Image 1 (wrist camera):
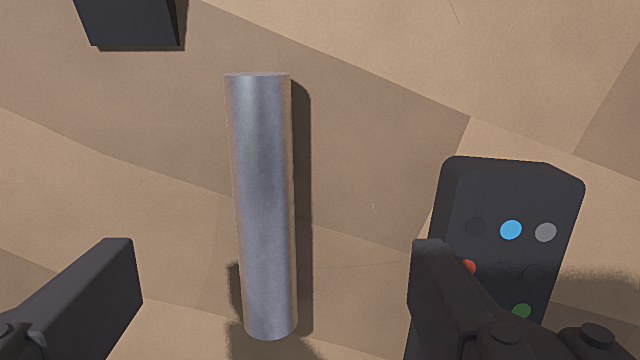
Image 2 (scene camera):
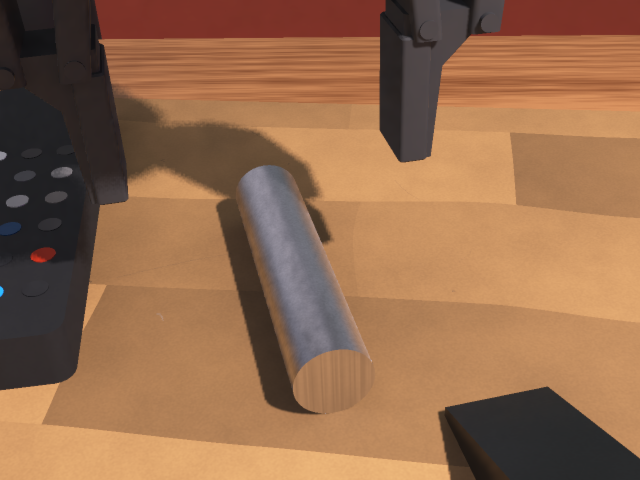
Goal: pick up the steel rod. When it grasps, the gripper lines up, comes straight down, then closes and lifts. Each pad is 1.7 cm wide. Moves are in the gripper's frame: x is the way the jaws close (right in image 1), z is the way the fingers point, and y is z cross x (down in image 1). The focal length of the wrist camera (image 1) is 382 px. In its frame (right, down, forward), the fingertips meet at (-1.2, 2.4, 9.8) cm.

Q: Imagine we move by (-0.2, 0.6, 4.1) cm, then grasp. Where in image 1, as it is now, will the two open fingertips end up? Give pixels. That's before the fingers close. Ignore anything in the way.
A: (185, 223) and (375, 223)

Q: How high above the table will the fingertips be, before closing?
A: 0.6 cm

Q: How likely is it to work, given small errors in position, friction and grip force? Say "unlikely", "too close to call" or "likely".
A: likely

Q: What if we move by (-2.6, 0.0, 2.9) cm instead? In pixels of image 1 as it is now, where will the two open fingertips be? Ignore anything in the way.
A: (97, 221) and (309, 222)

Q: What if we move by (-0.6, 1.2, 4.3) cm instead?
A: (178, 234) and (363, 235)
